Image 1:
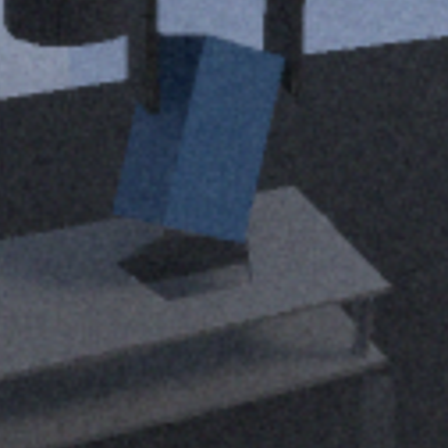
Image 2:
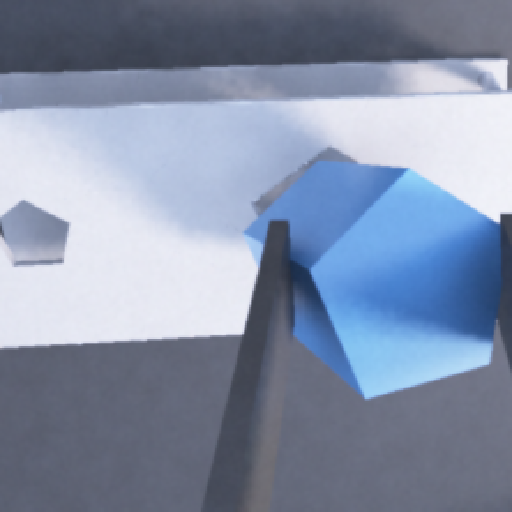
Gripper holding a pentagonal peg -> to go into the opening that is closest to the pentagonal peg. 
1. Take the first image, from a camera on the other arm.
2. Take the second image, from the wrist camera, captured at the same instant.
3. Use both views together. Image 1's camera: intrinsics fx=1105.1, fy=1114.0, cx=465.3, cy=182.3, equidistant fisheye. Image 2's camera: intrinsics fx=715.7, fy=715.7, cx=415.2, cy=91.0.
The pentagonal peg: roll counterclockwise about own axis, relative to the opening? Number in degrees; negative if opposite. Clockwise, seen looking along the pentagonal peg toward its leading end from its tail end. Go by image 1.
-0.9
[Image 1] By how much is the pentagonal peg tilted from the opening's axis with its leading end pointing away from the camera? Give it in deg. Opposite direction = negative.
-28.6
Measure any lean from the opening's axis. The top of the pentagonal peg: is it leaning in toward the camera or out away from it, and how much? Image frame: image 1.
Out away from the camera, 28.6 degrees
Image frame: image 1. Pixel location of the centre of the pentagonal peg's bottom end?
(183, 229)
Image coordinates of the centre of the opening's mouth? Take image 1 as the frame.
(189, 262)
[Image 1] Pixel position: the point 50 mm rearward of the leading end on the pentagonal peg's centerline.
(222, 54)
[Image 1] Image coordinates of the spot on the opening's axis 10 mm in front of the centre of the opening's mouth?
(188, 230)
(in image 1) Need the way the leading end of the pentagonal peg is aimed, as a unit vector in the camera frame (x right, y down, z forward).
[-0.20, 0.98, -0.09]
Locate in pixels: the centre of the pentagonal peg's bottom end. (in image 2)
(326, 245)
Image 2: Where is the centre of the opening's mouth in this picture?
(334, 222)
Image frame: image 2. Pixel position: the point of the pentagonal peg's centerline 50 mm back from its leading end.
(417, 283)
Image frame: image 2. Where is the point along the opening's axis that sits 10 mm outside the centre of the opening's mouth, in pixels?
(333, 243)
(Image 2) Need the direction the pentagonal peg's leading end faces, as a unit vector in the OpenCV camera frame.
[-0.43, 0.06, 0.90]
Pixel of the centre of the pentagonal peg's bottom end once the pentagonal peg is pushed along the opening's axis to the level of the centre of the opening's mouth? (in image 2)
(328, 222)
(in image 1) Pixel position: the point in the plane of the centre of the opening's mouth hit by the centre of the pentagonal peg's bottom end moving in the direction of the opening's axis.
(184, 263)
